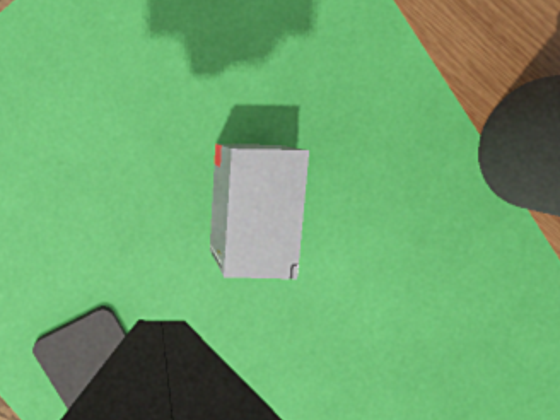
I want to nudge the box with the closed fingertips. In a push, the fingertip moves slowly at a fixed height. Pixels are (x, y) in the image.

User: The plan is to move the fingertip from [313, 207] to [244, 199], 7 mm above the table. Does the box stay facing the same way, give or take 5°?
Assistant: Yes
